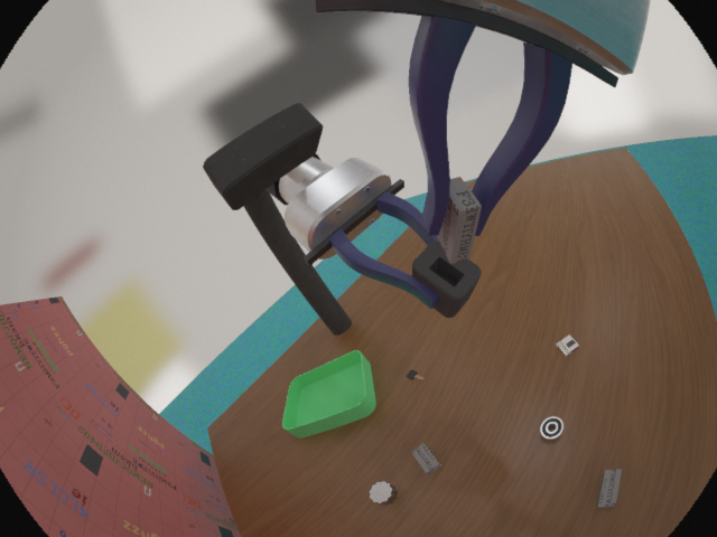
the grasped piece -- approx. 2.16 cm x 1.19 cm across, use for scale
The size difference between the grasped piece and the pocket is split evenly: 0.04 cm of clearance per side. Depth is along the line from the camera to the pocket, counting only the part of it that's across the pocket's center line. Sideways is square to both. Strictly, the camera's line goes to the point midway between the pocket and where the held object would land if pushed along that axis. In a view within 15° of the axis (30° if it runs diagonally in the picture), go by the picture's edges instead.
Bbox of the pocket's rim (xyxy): [428, 256, 464, 287]
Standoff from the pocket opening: 28.0 mm
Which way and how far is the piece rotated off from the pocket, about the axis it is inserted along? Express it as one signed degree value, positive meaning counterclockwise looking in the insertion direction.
-32.1°
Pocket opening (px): [446, 271]
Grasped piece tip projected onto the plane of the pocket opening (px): [446, 271]
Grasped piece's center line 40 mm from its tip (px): [459, 198]
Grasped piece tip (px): [452, 247]
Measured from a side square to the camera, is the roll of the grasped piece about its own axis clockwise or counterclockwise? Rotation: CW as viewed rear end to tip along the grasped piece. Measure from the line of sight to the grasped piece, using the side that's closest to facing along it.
Counterclockwise
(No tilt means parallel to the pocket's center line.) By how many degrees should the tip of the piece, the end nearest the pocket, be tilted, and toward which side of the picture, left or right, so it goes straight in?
2.8° to the left
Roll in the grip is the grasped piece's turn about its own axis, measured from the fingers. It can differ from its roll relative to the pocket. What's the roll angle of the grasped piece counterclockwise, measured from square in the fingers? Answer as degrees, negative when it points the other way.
10.2
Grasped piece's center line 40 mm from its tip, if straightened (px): [463, 198]
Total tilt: 3.1°
